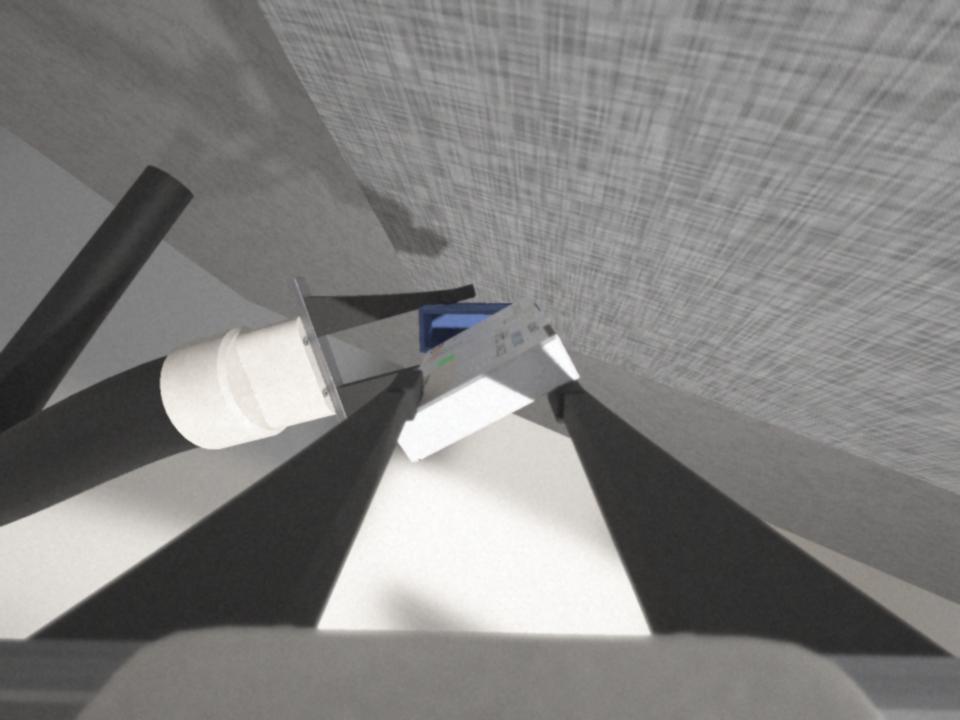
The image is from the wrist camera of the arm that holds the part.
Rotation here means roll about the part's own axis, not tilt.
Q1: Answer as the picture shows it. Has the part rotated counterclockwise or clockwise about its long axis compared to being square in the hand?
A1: counterclockwise
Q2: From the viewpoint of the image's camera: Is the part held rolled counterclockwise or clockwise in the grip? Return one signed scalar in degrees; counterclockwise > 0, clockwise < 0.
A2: 30
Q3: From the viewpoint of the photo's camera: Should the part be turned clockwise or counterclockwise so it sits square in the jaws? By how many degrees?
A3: clockwise, 30°
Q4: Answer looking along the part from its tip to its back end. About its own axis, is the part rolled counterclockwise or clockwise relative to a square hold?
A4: clockwise
